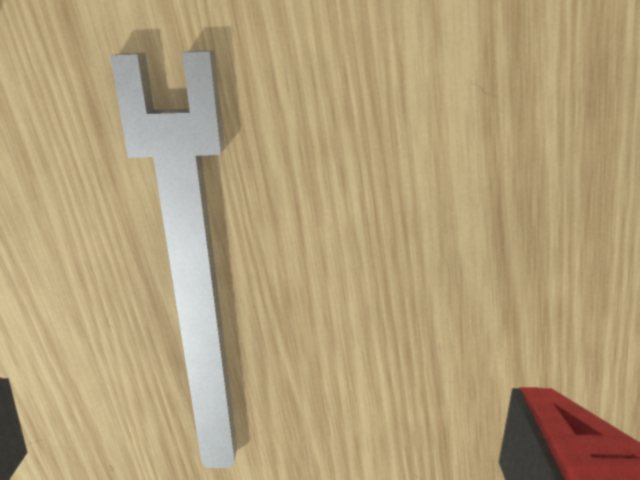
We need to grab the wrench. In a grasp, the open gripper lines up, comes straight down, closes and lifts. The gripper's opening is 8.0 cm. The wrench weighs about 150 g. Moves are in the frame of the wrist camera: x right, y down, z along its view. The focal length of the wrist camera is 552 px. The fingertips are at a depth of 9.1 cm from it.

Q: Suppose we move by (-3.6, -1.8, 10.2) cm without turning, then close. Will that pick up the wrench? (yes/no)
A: yes

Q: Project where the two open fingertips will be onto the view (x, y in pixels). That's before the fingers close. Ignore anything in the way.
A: (76, 272) and (304, 276)

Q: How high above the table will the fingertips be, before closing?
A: 0.4 cm

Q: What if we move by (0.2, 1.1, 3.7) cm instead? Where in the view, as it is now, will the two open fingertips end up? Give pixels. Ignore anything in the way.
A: (112, 413) and (458, 420)
